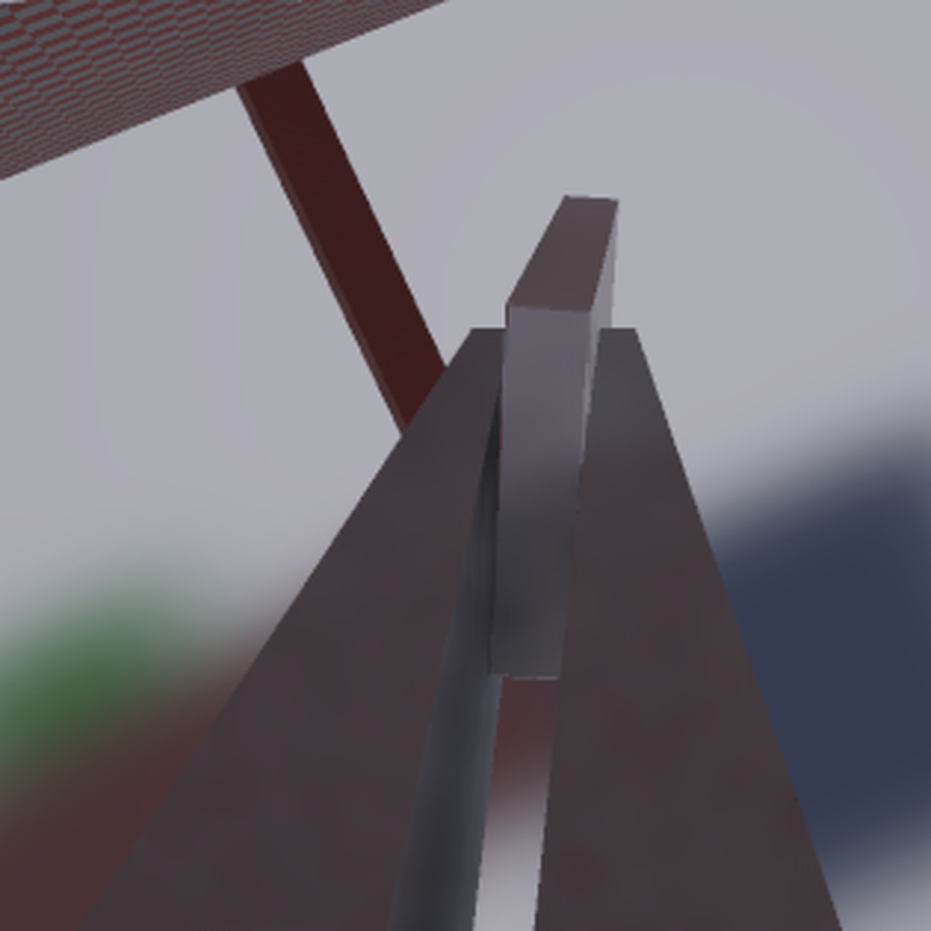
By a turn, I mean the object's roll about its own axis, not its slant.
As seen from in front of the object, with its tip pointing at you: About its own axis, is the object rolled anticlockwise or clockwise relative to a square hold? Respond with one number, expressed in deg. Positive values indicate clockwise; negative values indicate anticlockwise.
-4

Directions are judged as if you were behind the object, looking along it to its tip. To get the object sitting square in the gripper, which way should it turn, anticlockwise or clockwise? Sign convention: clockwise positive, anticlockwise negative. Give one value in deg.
-4

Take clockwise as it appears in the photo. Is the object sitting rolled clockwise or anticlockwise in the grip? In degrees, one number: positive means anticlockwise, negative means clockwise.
-4
